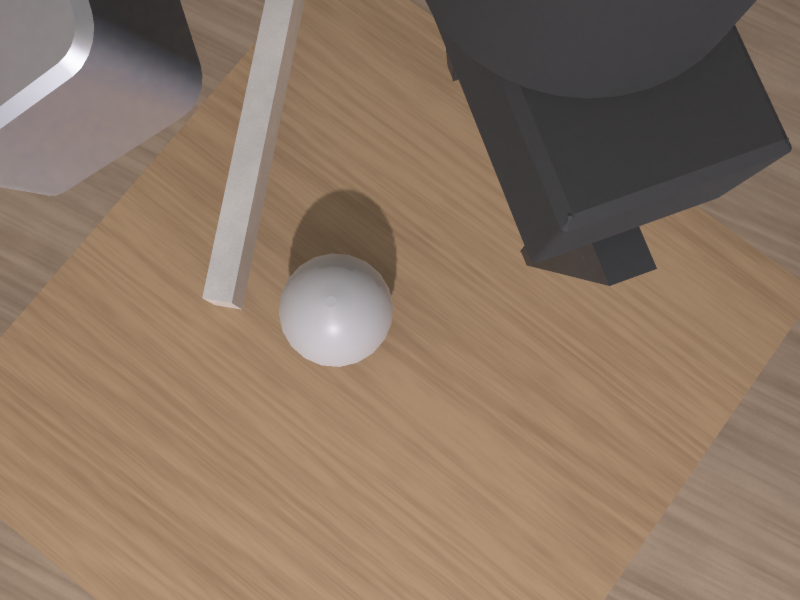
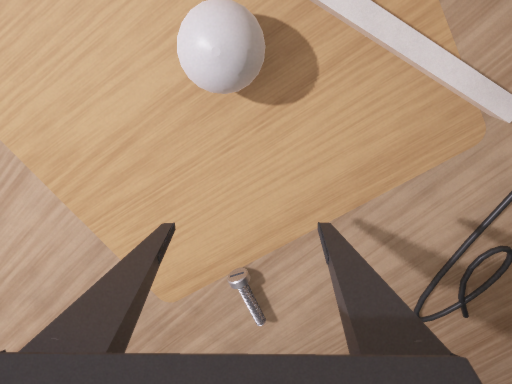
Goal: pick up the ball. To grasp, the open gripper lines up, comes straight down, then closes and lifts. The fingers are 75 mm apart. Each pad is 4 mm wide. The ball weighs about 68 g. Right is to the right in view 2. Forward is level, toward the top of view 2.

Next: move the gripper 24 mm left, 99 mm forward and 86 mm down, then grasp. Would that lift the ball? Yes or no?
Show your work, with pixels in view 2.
Open fingertips: [152, 19] and [271, 17]
Their height above the table: 44 mm
Way in: clear.
The fingers overlap it by 11 mm from their tips.
They meet a corner or a slope.
That's too steep for friction to hold.
Answer: No

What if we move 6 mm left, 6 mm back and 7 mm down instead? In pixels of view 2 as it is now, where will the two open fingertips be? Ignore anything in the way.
[168, 228] and [303, 228]

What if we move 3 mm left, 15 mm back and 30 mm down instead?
[184, 221] and [304, 221]
